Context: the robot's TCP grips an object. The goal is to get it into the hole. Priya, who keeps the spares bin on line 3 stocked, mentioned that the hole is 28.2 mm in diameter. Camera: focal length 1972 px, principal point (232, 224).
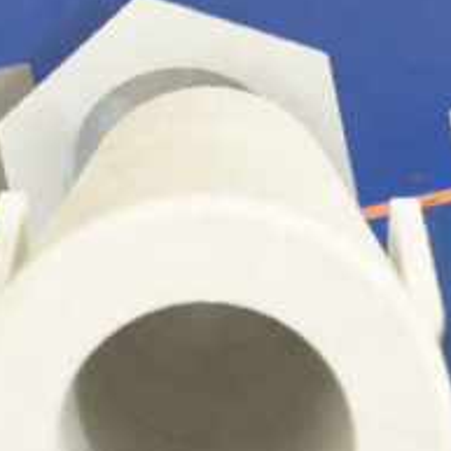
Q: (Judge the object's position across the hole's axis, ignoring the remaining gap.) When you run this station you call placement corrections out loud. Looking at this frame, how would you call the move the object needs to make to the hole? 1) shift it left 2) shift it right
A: 1
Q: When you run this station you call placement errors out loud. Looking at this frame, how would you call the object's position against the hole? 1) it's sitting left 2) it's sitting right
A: 2
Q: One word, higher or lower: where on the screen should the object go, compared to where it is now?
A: higher
